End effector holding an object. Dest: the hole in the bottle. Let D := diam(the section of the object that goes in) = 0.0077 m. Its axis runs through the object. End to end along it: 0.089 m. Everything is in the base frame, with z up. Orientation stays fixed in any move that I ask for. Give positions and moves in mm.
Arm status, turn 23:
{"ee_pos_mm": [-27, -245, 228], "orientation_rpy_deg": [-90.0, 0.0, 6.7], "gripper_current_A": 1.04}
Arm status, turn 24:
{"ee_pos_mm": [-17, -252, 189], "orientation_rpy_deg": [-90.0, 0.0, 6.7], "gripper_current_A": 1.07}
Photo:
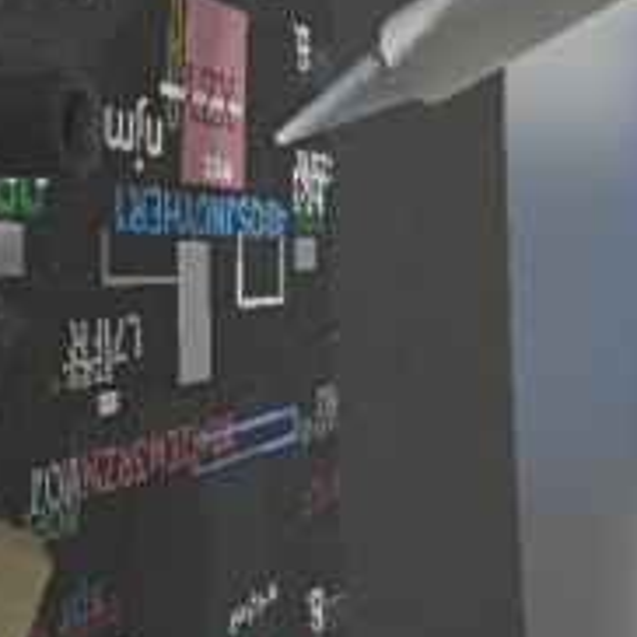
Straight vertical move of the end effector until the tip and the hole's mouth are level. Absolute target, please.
[-17, -252, 163]
